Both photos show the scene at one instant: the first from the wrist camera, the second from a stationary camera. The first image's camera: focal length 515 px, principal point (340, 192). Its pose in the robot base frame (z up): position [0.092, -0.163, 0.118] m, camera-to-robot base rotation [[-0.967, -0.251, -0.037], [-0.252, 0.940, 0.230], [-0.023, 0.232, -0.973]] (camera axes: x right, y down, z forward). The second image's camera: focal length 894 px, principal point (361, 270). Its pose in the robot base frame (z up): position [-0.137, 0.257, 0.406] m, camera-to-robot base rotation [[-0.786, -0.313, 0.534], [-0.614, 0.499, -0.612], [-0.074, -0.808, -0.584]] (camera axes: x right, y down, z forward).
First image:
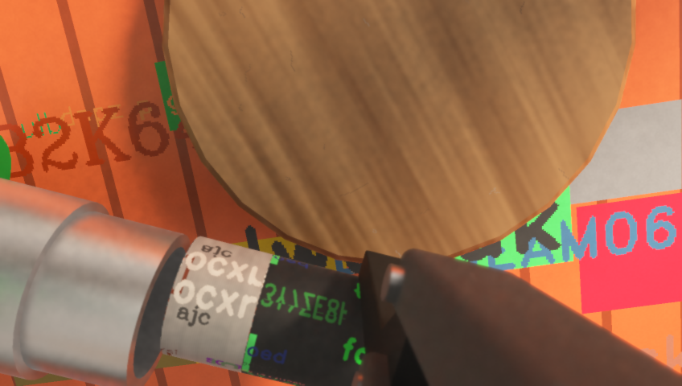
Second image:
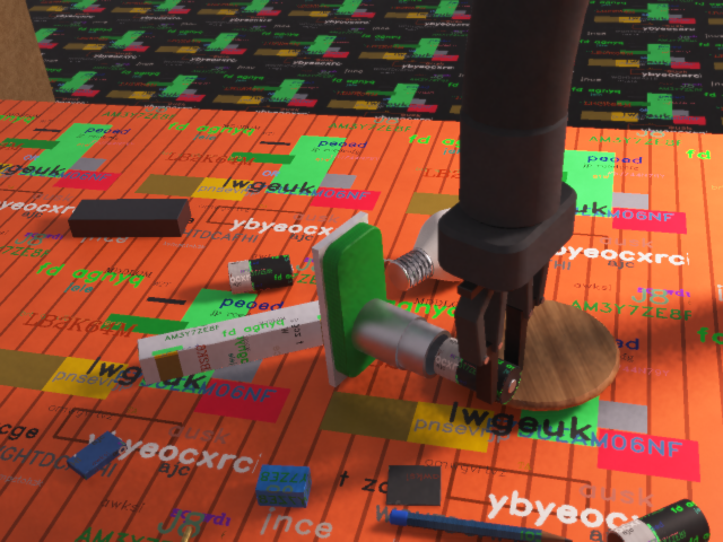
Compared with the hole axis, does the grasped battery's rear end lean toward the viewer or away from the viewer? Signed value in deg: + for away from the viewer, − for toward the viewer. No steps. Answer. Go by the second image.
0
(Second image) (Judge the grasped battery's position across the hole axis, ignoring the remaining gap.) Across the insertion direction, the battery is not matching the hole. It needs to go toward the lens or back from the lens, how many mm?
Toward the lens, 4.4 mm.
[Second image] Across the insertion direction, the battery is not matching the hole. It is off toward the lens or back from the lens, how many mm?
Back from the lens, 4.4 mm.
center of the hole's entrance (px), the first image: (162, 310)
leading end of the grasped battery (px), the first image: (182, 293)
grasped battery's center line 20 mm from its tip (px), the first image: (271, 315)
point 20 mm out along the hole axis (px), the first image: (252, 333)
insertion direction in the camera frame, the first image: [-0.97, -0.25, -0.04]
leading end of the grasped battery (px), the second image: (444, 355)
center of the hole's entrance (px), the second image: (437, 354)
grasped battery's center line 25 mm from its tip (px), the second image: (477, 370)
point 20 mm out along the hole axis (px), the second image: (463, 365)
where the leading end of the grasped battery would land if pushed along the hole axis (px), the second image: (440, 354)
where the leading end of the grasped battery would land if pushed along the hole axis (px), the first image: (169, 290)
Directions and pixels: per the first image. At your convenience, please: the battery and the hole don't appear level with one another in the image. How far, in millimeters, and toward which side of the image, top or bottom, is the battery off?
Toward the top, 4.5 mm
